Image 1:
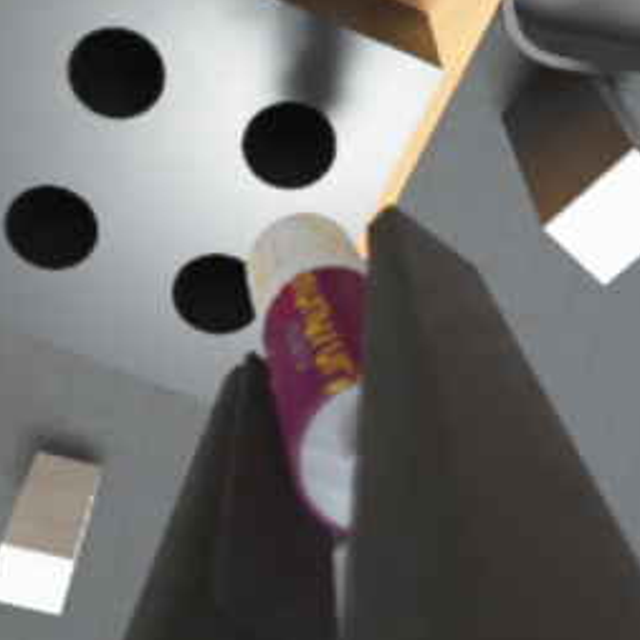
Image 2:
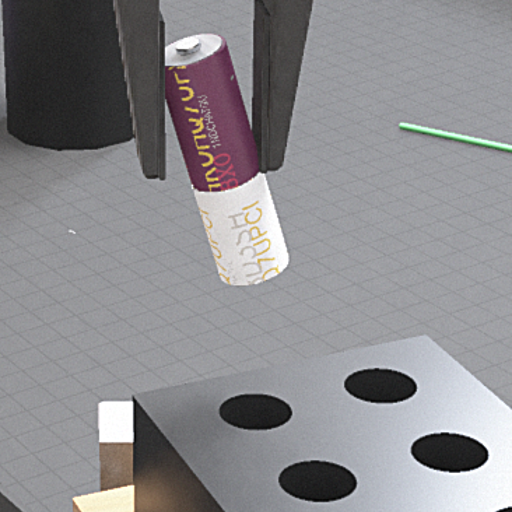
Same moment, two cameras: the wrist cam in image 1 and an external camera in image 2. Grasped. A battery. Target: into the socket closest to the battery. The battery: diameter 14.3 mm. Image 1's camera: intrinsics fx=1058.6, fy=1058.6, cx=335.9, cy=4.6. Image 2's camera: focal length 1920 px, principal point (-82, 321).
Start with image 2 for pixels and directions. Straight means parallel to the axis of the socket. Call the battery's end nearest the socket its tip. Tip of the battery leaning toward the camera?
No
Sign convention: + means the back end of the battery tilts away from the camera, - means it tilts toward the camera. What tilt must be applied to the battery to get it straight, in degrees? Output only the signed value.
+4
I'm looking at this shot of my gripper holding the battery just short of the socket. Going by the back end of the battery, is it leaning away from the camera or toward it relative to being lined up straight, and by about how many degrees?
Toward the camera, 4°
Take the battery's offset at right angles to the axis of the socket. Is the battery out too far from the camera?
Yes
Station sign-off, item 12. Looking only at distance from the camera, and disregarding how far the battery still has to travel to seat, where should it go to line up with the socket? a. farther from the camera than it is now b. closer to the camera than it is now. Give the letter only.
b
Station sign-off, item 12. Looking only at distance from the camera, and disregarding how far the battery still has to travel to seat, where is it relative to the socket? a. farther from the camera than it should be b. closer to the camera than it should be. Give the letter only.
a
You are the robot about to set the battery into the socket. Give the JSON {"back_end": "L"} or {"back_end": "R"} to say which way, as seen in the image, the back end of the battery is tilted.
{"back_end": "L"}
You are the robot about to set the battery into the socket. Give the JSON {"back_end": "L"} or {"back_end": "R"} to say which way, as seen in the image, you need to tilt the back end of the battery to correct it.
{"back_end": "R"}
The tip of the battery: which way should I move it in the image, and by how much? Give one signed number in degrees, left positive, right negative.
15°
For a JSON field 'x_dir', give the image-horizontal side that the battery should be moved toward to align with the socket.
right
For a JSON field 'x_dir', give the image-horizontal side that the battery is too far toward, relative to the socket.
left
